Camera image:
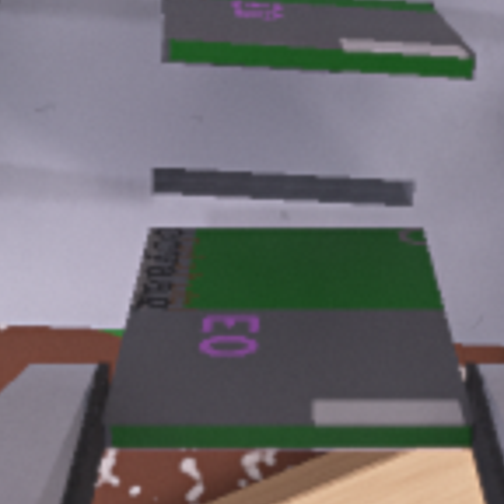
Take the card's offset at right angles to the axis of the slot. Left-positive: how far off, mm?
0.7 mm
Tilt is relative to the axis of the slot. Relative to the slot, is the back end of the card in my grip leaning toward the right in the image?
No
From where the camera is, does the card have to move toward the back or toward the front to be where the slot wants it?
front
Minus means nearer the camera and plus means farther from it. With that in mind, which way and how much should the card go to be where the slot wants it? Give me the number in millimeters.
-2.0 mm
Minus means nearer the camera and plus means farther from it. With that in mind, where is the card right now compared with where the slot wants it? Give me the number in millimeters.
+2.0 mm
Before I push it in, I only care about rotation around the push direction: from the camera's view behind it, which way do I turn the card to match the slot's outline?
Clockwise
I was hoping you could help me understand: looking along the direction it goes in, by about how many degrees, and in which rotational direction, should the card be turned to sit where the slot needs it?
5° clockwise
